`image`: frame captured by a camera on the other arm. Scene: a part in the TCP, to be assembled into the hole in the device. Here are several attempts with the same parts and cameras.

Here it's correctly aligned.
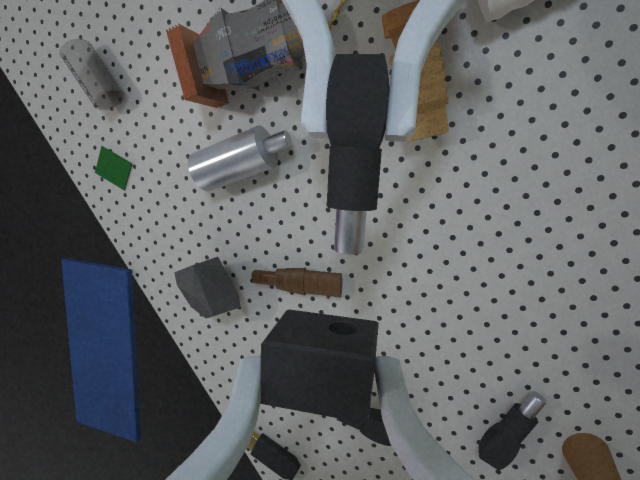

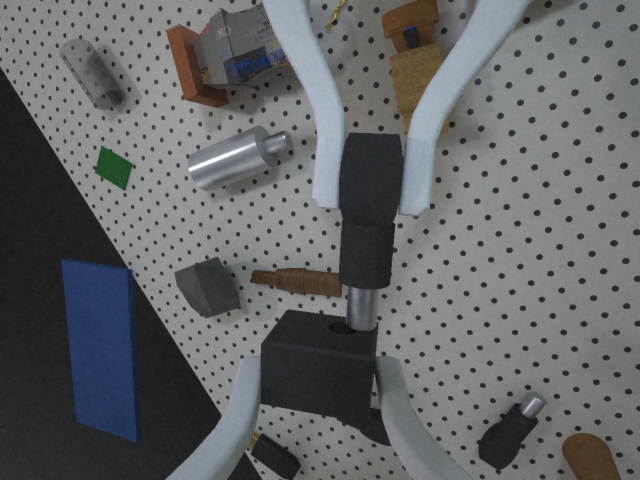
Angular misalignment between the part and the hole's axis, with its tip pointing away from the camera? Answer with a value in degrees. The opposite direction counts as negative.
-2
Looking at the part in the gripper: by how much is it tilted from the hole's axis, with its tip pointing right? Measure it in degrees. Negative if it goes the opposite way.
0
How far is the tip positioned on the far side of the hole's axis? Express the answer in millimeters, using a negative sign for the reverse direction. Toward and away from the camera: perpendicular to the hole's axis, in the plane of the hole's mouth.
-7.2

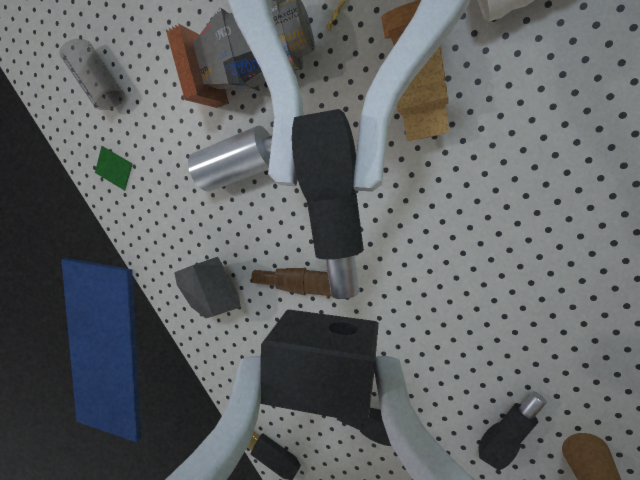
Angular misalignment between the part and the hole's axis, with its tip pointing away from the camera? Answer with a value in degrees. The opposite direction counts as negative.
-1
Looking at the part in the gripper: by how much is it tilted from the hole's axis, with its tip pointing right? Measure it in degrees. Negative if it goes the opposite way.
11
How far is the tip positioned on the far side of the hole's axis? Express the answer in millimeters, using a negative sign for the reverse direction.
-0.1

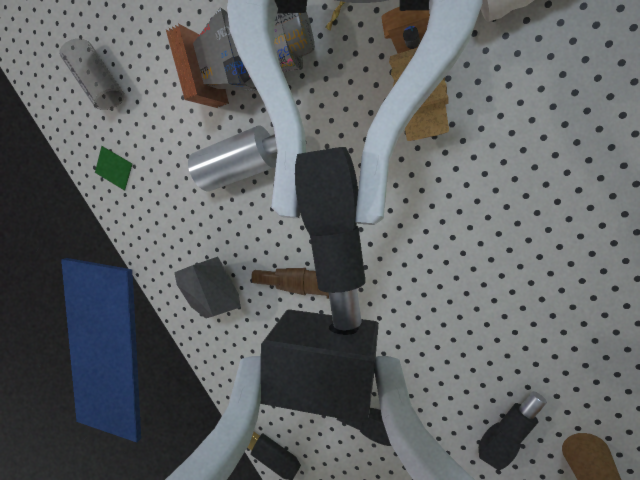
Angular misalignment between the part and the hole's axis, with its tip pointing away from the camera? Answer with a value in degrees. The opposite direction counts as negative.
-1
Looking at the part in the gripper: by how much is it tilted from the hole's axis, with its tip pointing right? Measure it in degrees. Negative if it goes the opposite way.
12
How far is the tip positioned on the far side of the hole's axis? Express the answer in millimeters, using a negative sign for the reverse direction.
-0.6

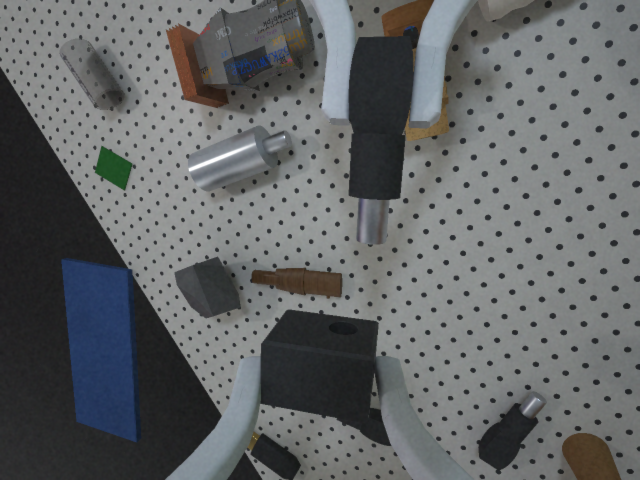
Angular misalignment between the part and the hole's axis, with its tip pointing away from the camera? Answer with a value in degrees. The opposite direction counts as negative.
1
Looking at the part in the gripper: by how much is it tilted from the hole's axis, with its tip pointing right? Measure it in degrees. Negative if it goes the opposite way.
1
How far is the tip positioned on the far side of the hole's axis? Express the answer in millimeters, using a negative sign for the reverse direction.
-0.6
